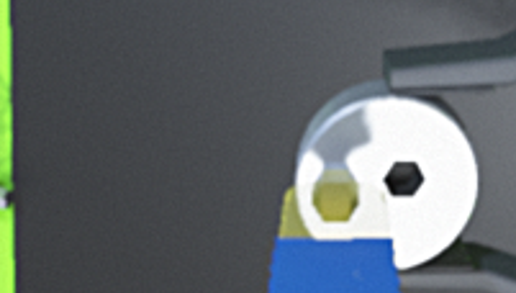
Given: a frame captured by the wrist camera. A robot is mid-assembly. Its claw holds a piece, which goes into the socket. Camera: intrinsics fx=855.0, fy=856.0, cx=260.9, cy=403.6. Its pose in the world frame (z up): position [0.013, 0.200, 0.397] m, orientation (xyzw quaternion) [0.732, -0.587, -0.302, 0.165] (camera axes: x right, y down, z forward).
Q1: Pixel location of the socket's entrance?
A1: [403, 179]
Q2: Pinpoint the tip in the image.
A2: [335, 182]
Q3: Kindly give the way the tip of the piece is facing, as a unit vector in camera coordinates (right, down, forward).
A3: [0.08, -0.59, 0.81]
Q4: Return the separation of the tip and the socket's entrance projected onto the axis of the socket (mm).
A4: 10.8 mm
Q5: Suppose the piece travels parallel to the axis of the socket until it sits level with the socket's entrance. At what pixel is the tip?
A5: [336, 166]
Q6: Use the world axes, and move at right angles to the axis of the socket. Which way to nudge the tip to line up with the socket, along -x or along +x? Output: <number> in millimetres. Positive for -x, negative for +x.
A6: 0.6
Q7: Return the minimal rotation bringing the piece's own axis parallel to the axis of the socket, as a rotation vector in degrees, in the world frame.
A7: [0, 0, 0]
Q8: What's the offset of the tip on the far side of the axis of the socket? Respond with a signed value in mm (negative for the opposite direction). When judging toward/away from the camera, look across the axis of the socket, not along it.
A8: -5.6
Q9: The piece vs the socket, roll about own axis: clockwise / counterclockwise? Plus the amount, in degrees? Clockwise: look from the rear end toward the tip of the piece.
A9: 0 degrees
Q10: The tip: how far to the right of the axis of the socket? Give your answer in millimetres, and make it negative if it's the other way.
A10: -17.0
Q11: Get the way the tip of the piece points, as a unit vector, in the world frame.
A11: [-0.06, 0.17, -0.98]
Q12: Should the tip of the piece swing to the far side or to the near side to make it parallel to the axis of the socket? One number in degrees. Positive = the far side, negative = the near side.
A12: 0
